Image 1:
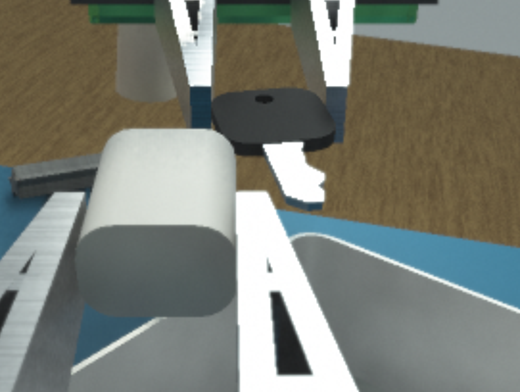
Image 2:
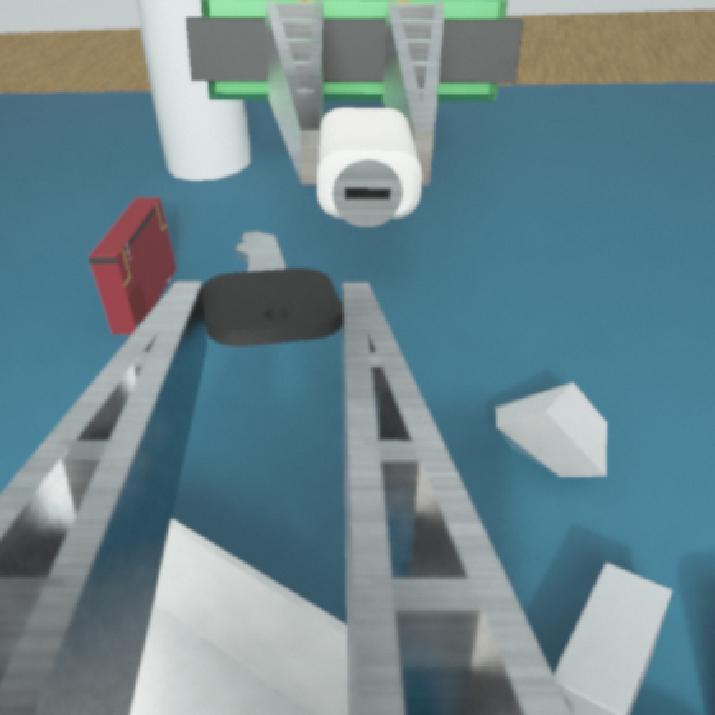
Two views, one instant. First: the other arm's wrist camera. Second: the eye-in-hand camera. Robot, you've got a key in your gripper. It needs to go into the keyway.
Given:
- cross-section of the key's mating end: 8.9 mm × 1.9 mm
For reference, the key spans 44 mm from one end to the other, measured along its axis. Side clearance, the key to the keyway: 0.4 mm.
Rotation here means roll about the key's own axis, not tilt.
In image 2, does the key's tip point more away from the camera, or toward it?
Away
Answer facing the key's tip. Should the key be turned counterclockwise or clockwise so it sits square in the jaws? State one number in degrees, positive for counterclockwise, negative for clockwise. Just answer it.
0
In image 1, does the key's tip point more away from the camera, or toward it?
Toward
